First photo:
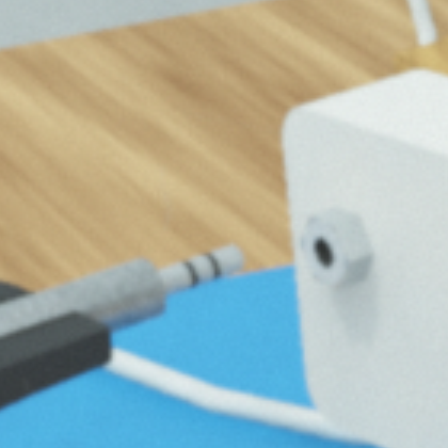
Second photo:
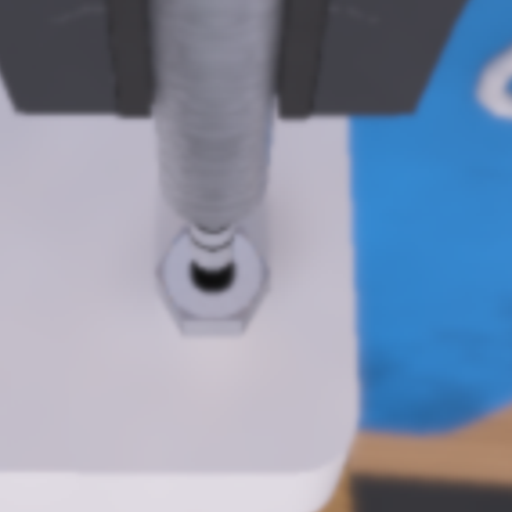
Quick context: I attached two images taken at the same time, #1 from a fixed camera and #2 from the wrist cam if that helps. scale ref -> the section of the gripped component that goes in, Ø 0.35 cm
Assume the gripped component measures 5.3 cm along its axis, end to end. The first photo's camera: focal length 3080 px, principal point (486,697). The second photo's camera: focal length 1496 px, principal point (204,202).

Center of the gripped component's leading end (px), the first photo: (238,257)
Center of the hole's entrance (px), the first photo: (324,252)
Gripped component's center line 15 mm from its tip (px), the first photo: (142,290)
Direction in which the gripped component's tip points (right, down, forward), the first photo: [0.76, -0.35, 0.55]
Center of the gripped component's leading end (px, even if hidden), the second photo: (212,250)
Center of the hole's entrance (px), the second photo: (212,271)
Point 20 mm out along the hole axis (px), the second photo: (214,178)
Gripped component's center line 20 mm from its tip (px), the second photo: (214,140)
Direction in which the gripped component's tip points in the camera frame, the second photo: [0.00, 0.40, 0.92]
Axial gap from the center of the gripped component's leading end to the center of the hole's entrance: 14 mm
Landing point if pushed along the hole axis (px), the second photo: (211,308)
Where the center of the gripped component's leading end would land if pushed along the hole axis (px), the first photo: (322,228)

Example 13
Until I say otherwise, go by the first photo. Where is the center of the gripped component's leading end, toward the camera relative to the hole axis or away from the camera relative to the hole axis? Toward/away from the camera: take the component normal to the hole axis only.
Toward

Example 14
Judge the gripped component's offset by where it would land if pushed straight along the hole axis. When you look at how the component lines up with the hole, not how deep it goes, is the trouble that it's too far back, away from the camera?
No

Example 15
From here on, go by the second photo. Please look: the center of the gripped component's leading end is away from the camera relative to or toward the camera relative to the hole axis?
Toward

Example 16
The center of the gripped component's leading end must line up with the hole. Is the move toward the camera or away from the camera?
Away
